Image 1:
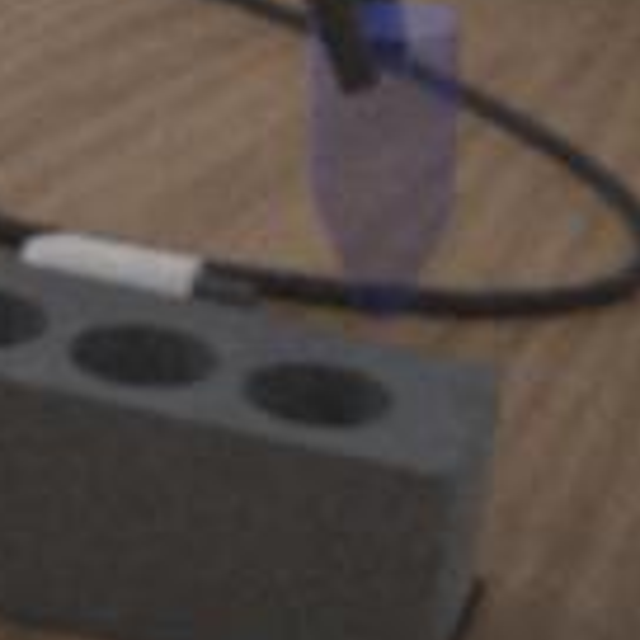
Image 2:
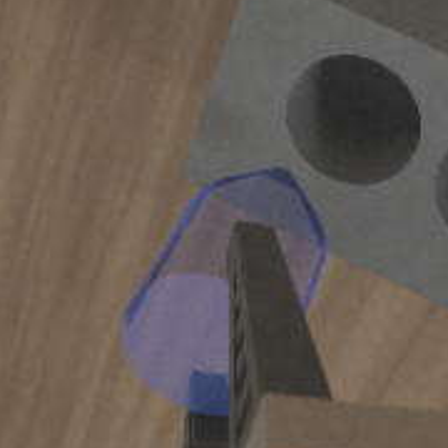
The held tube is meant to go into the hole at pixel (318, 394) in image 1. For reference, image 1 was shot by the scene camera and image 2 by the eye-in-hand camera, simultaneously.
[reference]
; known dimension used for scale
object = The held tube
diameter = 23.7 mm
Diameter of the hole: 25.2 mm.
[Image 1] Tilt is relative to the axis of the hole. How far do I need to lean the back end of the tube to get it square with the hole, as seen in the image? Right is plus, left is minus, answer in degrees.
8°
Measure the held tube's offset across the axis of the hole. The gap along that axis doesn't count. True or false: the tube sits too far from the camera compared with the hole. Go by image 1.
True
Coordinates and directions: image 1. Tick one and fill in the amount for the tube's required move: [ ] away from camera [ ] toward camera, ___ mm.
Toward camera, 9.8 mm
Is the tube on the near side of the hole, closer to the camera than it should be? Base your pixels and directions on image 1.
No
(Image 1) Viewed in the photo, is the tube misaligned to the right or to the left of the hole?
Right
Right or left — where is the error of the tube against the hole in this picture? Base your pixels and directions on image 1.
Right
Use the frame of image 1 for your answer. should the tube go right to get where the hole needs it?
no
